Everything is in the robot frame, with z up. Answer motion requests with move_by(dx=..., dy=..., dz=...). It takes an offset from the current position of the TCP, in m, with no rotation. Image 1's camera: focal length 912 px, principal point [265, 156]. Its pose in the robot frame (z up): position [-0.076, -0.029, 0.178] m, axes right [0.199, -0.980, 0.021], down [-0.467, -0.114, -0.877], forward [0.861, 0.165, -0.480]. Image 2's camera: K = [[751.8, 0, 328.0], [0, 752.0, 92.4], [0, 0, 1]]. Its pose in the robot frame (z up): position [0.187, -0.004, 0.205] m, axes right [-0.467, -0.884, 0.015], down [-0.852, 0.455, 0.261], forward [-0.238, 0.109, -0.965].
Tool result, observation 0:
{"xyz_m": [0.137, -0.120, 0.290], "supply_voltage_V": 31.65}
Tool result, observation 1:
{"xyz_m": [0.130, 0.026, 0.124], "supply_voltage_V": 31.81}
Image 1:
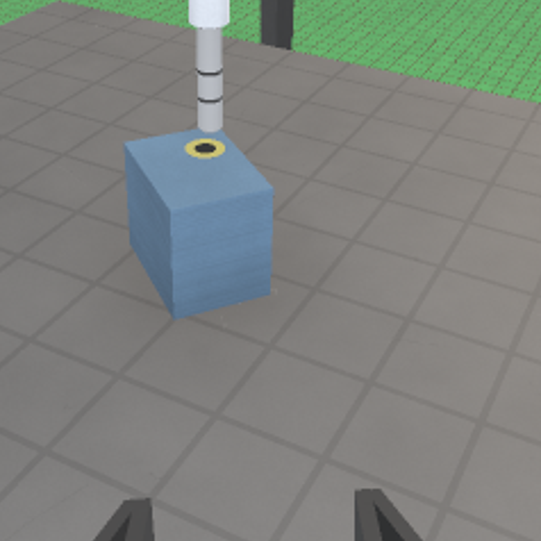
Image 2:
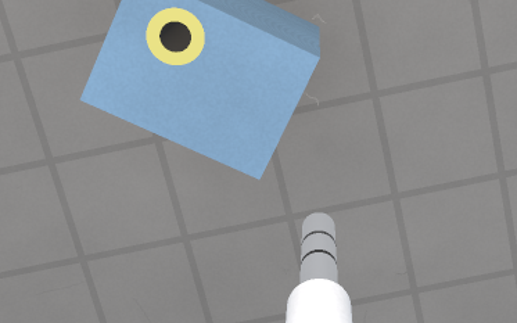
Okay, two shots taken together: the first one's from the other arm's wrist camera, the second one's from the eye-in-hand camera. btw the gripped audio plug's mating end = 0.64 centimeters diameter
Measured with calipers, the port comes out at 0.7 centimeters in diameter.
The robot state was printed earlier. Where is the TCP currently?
[0.130, 0.026, 0.124]

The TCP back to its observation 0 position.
move_by(dx=0.007, dy=-0.146, dz=0.166)

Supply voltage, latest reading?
31.81 V
